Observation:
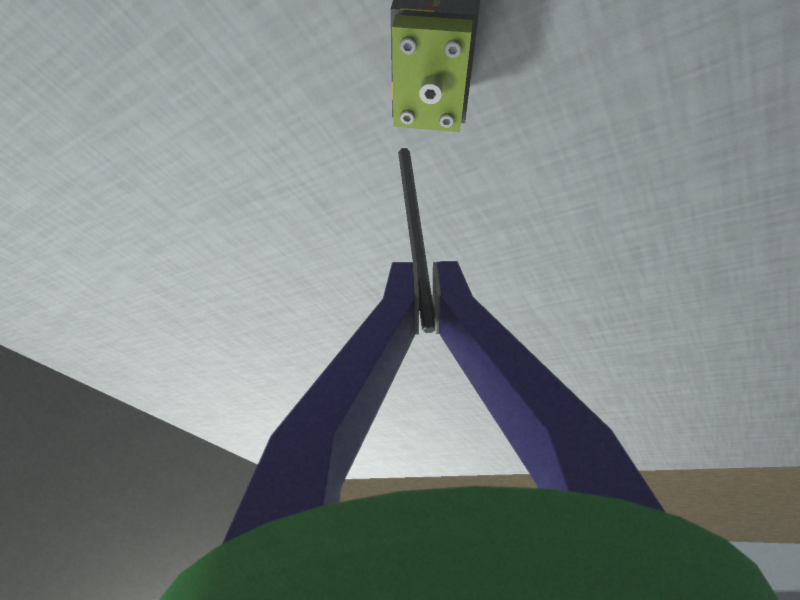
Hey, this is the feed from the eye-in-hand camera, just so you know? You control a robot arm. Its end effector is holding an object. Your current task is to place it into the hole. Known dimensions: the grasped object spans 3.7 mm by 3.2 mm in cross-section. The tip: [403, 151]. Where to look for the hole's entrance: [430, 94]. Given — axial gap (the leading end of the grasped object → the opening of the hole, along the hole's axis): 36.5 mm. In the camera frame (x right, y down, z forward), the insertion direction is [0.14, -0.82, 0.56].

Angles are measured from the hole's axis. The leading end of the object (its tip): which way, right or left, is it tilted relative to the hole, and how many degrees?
Left, 14°
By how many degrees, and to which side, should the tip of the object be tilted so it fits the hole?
14° to the right
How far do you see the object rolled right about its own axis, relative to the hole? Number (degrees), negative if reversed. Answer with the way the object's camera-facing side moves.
-1
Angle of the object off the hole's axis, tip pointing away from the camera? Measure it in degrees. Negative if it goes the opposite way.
-1
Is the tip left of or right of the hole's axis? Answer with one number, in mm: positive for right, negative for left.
-5
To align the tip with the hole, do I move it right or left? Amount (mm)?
5 mm right
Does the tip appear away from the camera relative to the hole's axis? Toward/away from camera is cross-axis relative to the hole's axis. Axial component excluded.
No
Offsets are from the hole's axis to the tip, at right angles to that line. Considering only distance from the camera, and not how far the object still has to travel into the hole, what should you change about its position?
Move it farther from the camera
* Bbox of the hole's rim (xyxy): [424, 89, 435, 99]
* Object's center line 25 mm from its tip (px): [412, 213]
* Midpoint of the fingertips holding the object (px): [424, 281]
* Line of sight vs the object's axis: 43°
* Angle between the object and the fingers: 25°
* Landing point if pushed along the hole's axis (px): [417, 82]
